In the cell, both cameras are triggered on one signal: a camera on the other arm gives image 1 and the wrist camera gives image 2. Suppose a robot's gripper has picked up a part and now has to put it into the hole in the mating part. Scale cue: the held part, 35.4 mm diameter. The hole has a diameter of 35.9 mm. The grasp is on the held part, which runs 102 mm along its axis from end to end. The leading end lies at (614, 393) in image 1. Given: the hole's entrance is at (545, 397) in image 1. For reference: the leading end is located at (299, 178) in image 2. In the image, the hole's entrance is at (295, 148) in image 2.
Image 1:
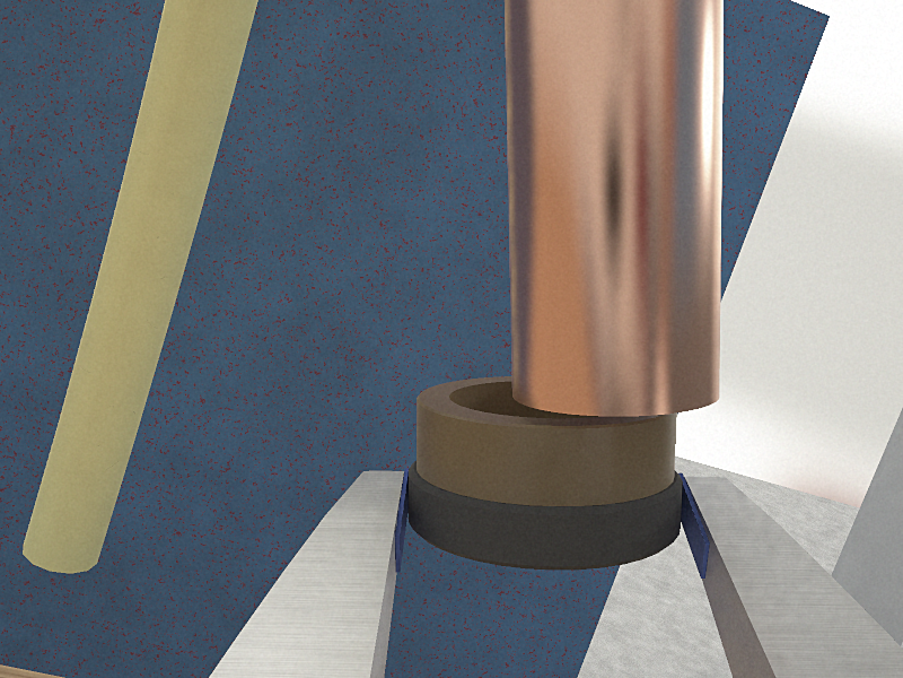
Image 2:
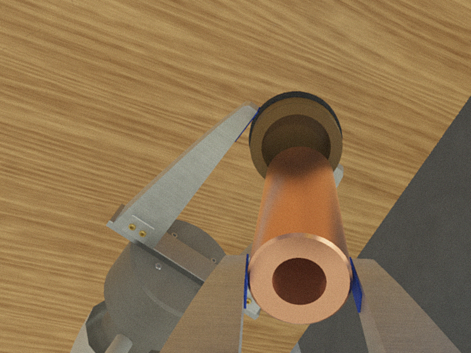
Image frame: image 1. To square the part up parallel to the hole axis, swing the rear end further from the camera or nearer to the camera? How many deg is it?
1° further
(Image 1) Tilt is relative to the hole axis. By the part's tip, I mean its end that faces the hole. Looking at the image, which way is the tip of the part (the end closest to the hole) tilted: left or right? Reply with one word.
right
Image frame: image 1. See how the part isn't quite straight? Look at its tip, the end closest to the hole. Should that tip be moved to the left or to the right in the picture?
Left
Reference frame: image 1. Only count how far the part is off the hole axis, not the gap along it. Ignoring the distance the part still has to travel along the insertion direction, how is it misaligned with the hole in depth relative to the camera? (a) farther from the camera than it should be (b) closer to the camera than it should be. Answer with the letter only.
b
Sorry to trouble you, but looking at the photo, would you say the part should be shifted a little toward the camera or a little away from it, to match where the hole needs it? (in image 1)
away
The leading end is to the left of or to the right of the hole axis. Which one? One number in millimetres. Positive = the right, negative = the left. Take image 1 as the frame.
+12.2
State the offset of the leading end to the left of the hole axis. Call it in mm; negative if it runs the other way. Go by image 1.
-12.2
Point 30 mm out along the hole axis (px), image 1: (549, 235)
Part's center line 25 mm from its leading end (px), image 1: (613, 249)
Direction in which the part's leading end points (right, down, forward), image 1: [0.03, 0.99, 0.14]
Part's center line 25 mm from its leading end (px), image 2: (299, 196)
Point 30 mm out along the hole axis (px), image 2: (297, 167)
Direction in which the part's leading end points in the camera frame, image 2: [0.12, -0.33, 0.94]
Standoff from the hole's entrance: 3.1 mm
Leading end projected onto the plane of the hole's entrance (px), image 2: (299, 176)
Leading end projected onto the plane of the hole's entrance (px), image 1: (613, 411)
